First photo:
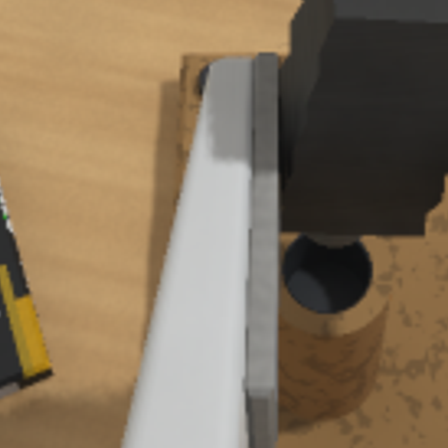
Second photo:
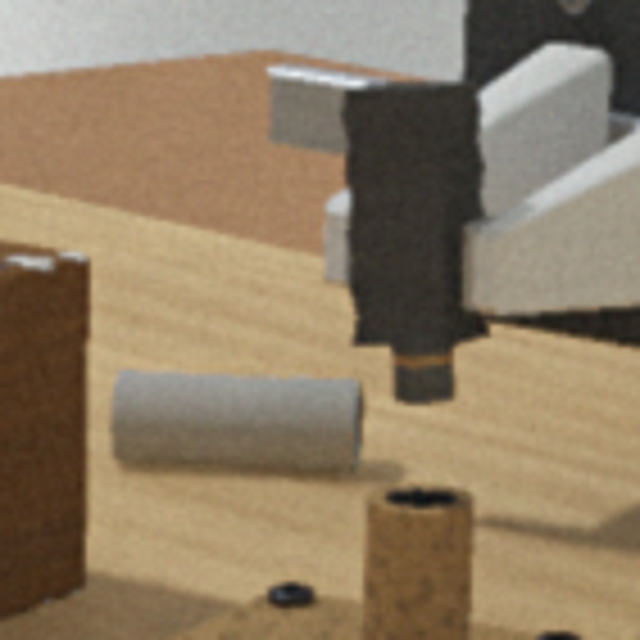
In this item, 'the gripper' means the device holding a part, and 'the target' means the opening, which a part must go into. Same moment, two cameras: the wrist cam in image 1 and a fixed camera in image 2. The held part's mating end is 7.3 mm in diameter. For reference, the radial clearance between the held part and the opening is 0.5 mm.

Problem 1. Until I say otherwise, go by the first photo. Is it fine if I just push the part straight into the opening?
Not yet. Tilt the part's top 7° left and 2° farther from the camera, pivoting on its tip. Then guide it straight in.
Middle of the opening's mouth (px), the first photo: [327, 268]
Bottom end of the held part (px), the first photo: [332, 208]
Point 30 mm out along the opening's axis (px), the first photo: [339, 94]
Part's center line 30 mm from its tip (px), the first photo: [397, 19]
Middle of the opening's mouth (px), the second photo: [420, 498]
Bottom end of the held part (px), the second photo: [424, 400]
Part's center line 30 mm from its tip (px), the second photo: [414, 148]
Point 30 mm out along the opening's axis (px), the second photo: [429, 252]
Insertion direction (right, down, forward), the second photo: [-0.08, 0.97, 0.22]
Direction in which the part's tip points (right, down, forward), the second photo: [0.01, 0.99, 0.13]
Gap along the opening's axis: 12 mm
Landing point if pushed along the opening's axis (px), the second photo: [421, 497]
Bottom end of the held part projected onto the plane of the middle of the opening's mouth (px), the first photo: [327, 269]
